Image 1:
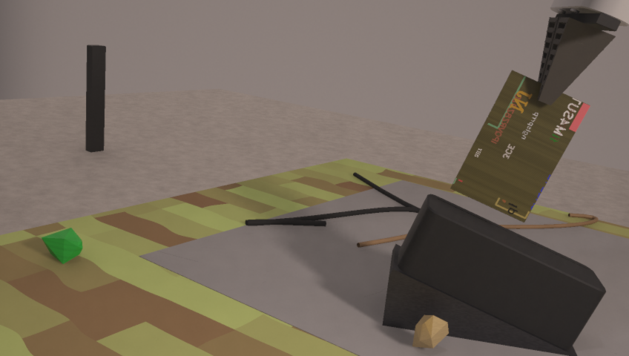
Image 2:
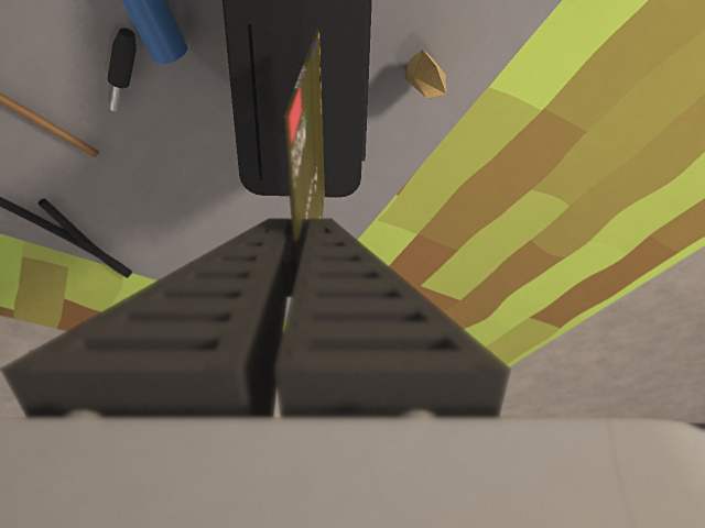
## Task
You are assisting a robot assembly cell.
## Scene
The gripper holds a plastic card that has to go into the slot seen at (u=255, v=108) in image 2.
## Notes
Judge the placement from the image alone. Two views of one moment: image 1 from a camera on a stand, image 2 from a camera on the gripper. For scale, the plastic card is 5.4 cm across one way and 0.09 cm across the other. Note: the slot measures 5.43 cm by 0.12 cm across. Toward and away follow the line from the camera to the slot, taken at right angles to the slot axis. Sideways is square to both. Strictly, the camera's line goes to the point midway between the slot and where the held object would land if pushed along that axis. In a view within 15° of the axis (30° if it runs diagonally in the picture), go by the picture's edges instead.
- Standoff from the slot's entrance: 15.6 mm

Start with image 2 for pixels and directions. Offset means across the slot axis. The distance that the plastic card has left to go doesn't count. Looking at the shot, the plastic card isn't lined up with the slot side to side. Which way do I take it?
Left

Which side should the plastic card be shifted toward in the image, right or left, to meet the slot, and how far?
Left, 21.6 mm
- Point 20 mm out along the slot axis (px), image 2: (245, 126)

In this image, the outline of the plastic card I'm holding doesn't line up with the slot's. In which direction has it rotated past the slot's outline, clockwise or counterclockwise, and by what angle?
Counterclockwise, 1.5°.
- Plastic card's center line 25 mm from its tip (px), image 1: (505, 172)
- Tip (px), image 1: (487, 205)

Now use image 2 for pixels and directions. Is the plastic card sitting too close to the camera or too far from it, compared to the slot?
Too close
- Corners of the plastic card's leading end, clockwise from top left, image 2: (316, 34), (319, 34), (324, 191), (322, 191)
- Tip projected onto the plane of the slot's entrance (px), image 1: (476, 225)
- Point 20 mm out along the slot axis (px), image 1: (485, 190)
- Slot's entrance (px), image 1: (471, 214)
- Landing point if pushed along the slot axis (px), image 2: (323, 106)
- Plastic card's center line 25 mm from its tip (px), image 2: (316, 146)
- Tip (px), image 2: (321, 119)
